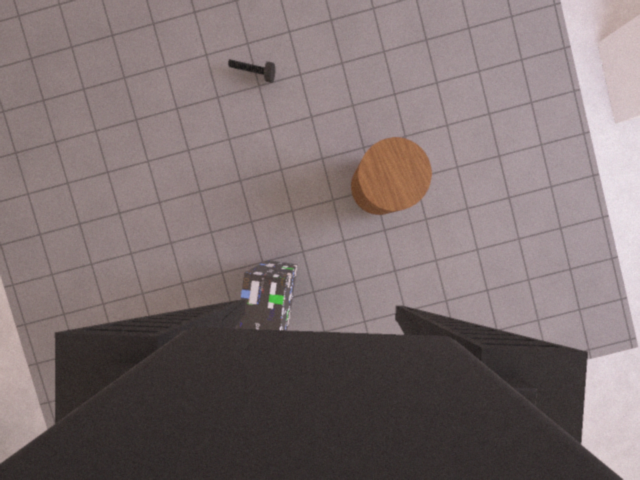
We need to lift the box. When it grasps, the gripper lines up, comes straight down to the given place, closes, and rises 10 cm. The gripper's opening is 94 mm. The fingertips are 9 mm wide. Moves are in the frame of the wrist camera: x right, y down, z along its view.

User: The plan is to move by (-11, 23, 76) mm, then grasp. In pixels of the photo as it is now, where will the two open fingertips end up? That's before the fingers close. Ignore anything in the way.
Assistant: (257, 310) and (359, 314)

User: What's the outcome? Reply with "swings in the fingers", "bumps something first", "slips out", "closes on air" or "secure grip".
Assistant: bumps something first

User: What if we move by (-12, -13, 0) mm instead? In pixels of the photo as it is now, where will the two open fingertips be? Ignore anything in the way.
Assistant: (226, 285) and (375, 291)

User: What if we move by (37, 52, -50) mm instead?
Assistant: (297, 456) and (514, 465)

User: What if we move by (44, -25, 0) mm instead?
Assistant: (315, 268) and (466, 273)

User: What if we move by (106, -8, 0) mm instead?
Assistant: (414, 294) and (565, 300)
